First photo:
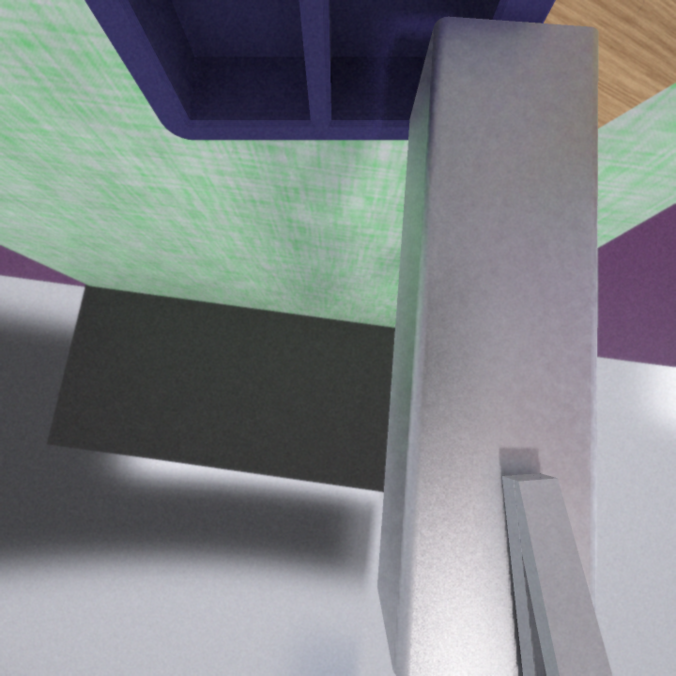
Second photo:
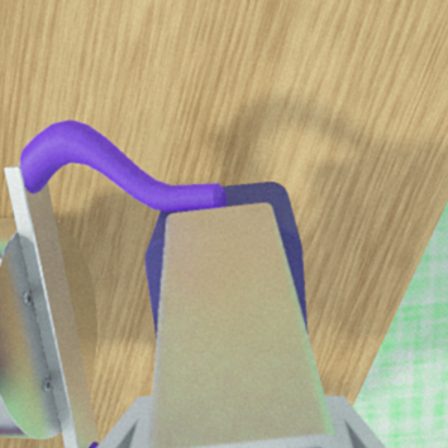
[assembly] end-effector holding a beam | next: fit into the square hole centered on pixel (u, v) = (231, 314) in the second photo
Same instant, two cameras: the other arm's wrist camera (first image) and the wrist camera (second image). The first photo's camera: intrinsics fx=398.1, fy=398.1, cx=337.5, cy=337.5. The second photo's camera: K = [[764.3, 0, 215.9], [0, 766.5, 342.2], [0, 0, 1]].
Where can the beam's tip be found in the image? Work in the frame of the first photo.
(489,85)

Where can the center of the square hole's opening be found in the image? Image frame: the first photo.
(401,74)

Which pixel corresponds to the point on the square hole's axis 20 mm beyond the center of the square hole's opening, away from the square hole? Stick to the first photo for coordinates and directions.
(404,157)

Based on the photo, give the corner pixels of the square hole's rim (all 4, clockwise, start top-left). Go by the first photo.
(328,3), (501,3), (452,124), (331,124)

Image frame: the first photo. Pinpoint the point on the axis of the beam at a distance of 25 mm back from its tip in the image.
(484,193)

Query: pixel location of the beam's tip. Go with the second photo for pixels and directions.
(224,257)

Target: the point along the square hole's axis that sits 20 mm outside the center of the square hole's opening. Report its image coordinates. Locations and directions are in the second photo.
(230,341)

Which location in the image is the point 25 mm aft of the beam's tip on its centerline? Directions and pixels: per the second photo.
(227,295)

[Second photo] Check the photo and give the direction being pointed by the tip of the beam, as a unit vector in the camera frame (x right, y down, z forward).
[-0.03, -0.48, 0.87]

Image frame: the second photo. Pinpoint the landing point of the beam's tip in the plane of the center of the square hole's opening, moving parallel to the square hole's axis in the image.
(224,254)

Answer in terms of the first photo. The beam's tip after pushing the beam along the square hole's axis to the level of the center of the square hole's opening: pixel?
(488,73)

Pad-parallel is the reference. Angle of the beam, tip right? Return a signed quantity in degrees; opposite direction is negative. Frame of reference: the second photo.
-3.1

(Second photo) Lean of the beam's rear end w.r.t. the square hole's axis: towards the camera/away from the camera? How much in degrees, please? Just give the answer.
4.7° away

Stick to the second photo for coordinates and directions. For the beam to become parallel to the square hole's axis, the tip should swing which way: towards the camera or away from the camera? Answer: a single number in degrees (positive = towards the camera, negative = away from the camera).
-4.7

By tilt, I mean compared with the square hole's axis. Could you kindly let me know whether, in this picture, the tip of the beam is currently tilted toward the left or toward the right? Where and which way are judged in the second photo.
The tip is tilted toward the left.

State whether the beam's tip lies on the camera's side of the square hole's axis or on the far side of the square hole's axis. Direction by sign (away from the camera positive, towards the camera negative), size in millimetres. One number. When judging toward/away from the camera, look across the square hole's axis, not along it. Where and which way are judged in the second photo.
-19

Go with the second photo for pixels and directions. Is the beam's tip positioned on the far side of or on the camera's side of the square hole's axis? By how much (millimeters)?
19 mm to the camera's side

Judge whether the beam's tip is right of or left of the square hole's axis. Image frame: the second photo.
left

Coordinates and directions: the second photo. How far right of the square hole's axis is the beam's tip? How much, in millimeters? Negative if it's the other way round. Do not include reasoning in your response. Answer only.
-2

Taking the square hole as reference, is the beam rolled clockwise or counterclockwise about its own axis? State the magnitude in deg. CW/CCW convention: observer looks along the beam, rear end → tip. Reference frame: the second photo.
0.2° counterclockwise

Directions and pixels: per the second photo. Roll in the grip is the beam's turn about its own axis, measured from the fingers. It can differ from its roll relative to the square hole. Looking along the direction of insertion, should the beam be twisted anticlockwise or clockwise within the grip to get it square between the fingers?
clockwise

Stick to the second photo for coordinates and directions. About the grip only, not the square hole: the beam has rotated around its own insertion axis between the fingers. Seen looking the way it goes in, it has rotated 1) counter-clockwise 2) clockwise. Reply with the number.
1
